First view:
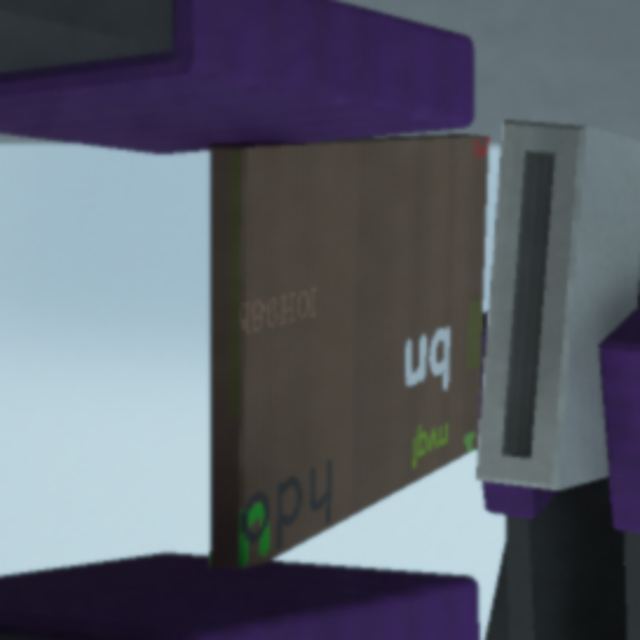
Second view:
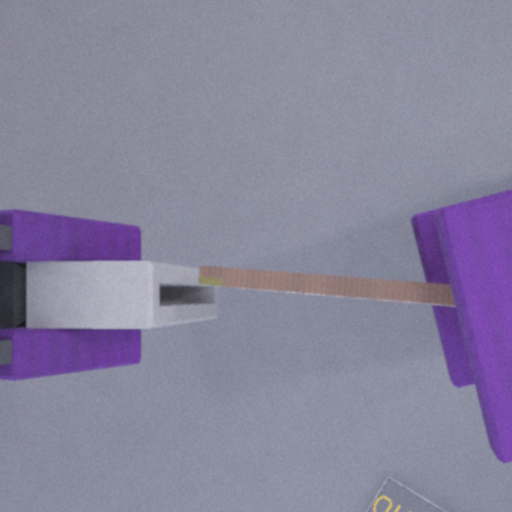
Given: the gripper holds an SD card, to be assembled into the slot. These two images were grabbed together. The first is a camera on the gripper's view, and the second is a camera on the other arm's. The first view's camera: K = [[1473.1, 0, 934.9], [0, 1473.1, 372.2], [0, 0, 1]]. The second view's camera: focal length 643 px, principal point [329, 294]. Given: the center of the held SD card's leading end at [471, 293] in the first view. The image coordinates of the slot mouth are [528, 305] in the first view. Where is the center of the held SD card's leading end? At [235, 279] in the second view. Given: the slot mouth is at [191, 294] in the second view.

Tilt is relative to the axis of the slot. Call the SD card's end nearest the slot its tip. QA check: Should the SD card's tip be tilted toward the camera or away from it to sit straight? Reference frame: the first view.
The tip should be tilted 4.1° toward the camera.
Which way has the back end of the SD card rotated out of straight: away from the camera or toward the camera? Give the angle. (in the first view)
Toward the camera, 4.1°
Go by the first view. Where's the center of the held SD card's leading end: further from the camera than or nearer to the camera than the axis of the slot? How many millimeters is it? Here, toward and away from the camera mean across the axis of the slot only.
1.9 mm further
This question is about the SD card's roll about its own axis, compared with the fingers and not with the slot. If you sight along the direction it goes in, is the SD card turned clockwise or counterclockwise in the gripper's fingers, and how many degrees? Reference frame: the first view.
Clockwise, 6.8 degrees
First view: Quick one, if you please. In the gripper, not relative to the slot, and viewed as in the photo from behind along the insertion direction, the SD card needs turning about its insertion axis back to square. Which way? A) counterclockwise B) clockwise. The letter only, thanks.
A
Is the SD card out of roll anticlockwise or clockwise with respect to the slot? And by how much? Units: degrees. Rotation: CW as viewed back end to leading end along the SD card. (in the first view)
1.1° clockwise
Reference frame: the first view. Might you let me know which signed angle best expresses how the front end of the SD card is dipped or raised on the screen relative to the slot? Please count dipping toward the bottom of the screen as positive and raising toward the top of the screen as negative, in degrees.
-7.6°
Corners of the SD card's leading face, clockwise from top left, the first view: [463, 133], [490, 136], [479, 448], [453, 444]
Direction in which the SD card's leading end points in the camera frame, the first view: [0.11, -0.18, 0.98]
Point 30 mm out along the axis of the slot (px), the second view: [426, 294]
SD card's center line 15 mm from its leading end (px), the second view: [349, 288]
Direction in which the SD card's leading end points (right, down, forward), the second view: [-0.98, -0.08, 0.20]
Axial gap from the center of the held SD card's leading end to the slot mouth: 5.6 mm
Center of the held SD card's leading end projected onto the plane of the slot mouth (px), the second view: [192, 279]
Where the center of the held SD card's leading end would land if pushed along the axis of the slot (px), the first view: [506, 294]
